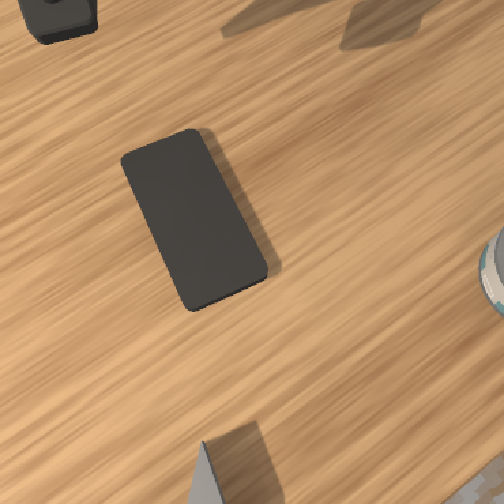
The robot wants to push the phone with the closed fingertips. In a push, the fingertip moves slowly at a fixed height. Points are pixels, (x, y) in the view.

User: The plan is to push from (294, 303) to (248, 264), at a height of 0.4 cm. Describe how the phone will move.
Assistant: It slides along with almost no turn.
